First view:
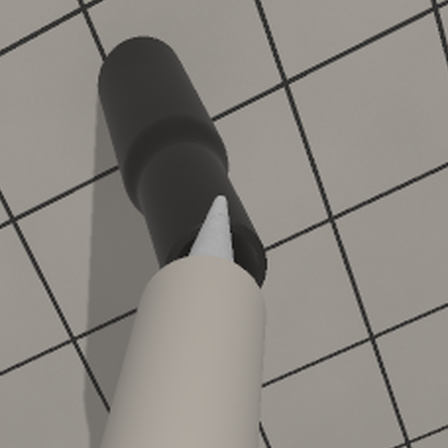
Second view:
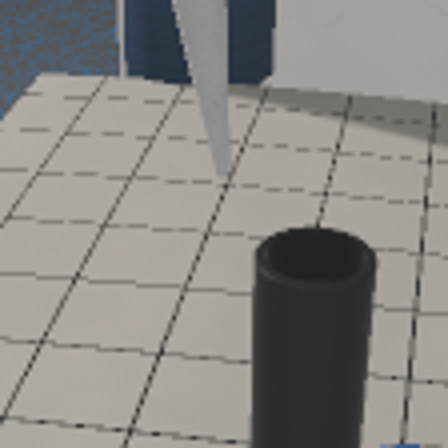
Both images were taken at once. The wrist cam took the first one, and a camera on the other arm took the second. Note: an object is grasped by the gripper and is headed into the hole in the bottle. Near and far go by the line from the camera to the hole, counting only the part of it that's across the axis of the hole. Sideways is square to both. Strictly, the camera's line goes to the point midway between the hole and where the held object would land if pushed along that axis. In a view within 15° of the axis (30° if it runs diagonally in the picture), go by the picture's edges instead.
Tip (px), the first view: [220, 201]
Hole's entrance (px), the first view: [215, 271]
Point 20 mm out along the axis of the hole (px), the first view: [236, 324]
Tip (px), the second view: [223, 174]
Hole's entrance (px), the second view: [315, 255]
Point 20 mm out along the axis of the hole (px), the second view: [323, 114]
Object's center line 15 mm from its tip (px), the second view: [210, 78]
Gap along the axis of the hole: 8.3 mm
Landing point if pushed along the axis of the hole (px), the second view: [223, 230]
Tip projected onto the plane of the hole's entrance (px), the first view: [212, 183]
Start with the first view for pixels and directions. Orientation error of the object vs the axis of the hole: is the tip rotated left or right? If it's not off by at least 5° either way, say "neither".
Right
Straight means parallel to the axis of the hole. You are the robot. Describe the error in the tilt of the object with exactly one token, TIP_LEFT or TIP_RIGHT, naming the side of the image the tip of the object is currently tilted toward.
TIP_RIGHT
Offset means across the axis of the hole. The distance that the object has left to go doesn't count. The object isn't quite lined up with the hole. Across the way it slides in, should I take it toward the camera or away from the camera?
away
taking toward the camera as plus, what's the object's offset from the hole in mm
+12.9 mm
